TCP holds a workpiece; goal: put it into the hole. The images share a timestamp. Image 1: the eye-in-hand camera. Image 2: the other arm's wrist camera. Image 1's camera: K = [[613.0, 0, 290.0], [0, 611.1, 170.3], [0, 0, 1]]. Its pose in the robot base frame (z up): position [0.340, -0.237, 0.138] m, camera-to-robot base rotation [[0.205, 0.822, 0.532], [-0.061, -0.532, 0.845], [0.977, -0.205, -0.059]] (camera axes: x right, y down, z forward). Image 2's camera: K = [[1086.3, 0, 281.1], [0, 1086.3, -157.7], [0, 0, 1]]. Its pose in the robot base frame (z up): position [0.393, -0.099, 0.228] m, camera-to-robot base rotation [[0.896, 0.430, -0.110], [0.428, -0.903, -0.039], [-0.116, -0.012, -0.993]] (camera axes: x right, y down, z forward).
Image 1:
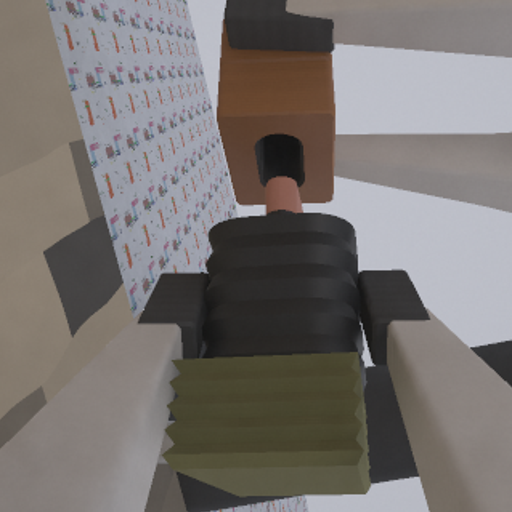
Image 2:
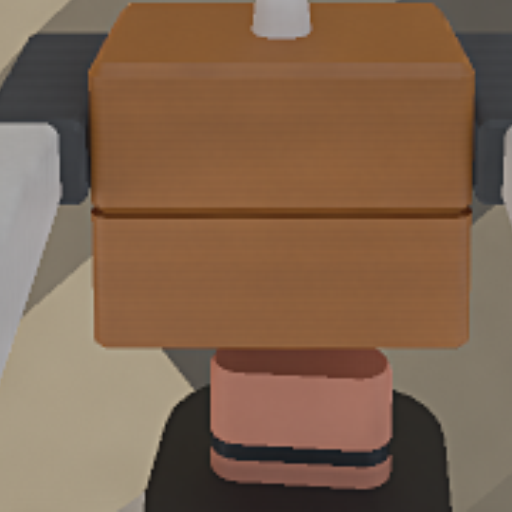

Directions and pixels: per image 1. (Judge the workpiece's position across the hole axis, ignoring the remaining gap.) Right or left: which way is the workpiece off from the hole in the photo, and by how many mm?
Right, 1 mm

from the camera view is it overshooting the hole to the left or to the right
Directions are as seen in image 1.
to the right

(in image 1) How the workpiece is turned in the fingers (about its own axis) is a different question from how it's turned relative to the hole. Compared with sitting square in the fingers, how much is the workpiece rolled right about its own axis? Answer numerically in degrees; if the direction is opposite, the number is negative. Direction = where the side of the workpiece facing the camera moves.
-8

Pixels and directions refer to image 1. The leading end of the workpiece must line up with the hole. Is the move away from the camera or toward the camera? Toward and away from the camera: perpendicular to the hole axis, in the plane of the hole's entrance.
toward

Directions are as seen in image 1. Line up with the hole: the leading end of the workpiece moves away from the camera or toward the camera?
toward

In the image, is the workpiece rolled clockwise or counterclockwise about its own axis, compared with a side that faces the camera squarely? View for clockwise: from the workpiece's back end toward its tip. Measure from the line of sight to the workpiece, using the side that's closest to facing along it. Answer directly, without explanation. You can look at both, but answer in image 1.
counterclockwise

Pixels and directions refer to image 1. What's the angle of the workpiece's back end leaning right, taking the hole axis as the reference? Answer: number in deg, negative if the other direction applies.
0

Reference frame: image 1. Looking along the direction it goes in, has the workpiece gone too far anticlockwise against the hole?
Yes

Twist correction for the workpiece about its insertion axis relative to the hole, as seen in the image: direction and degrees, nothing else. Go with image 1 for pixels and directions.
clockwise 5°
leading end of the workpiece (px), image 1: (285, 198)
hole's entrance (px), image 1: (280, 164)
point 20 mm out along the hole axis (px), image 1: (281, 264)
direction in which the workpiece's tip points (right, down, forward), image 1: [-0.01, -0.85, 0.53]
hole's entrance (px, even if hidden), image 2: (281, 287)
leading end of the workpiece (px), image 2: (300, 358)
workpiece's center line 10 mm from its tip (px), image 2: (300, 460)
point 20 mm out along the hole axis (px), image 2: (281, 490)
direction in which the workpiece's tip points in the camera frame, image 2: [0.00, -0.99, -0.13]
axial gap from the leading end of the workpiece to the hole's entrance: 6 mm
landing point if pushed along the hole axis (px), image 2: (300, 291)
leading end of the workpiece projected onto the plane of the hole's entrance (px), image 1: (285, 169)

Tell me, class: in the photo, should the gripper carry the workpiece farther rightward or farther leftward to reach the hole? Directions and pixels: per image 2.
It should carry it farther leftward.

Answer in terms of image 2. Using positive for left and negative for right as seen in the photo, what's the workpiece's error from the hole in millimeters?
-2 mm

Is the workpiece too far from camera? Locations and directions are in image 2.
No

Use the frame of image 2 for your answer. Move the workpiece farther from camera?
Yes
